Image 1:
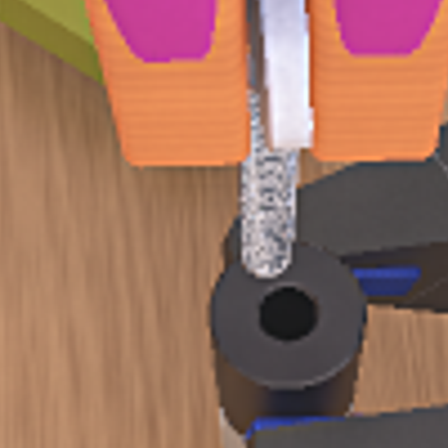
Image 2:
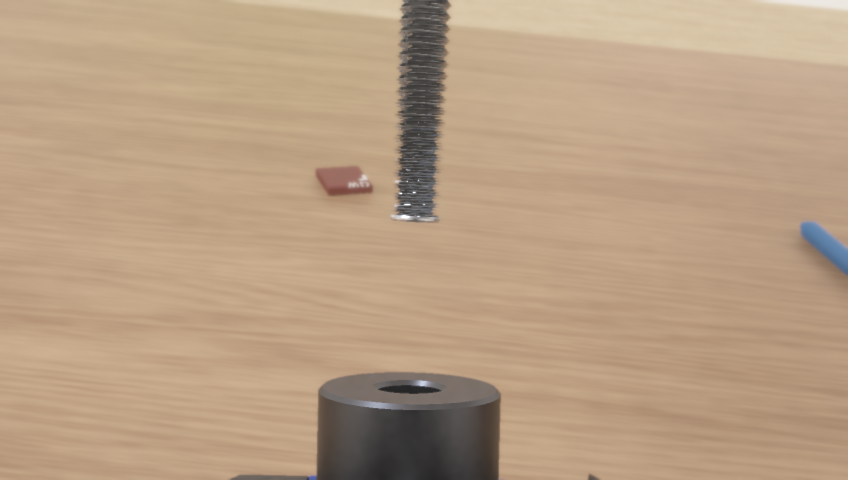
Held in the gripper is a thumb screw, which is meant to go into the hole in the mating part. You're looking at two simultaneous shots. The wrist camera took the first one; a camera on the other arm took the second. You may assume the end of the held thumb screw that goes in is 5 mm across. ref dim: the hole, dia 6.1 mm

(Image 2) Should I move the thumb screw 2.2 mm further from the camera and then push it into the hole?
No. That move goes the wrong way. Shift the thumb screw 2.2 mm nearer to the camera. Then slide it straight in.
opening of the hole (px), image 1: (287, 311)
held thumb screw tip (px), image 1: (266, 254)
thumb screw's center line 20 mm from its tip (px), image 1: (269, 153)
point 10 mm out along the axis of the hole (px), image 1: (288, 274)
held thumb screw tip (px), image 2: (415, 221)
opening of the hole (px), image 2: (409, 386)
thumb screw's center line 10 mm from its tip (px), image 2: (420, 115)
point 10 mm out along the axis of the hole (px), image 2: (412, 279)
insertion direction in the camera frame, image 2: [-0.02, 1.00, 0.02]
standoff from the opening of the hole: 15.3 mm
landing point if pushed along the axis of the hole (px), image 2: (411, 382)
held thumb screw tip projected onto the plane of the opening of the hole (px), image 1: (266, 312)
